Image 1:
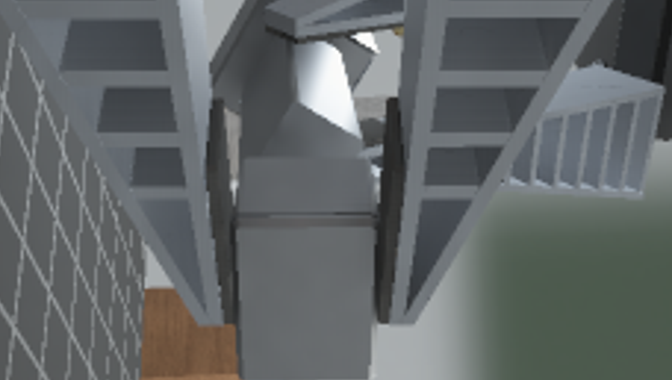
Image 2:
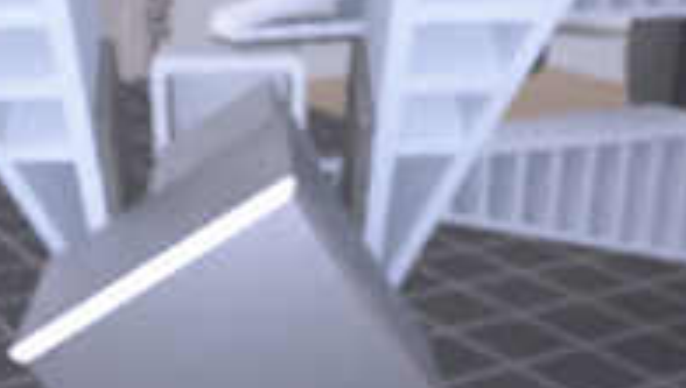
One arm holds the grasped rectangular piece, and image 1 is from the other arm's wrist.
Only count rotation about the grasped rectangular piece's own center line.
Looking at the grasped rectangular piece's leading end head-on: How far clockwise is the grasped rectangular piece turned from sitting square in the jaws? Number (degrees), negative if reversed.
32
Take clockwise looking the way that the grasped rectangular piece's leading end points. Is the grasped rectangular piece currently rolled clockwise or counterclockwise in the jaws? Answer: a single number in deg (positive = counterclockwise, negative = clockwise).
32
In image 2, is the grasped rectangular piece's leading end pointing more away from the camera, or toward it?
away
